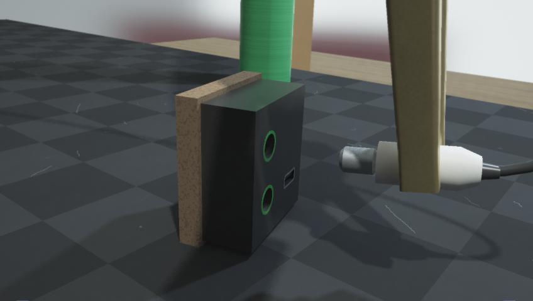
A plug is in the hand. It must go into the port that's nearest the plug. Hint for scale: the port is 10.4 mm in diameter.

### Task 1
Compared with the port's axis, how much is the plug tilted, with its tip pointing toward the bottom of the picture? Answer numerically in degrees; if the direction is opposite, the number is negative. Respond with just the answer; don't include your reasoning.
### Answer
5.2
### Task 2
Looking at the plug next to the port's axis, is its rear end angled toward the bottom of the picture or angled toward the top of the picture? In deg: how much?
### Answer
5.2 degrees up
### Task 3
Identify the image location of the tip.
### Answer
(340, 158)
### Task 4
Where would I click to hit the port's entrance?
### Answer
(269, 146)
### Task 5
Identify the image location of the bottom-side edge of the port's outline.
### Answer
(267, 158)
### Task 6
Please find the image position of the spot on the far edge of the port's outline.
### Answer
(273, 146)
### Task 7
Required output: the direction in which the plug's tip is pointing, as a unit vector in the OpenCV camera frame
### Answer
[-0.94, -0.08, 0.33]
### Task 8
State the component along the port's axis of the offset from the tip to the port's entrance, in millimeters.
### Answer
29.7
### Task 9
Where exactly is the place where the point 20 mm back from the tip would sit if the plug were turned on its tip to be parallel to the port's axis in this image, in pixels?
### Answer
(393, 168)
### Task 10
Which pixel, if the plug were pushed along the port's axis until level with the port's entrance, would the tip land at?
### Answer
(269, 146)
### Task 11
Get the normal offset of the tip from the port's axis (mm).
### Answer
0.1
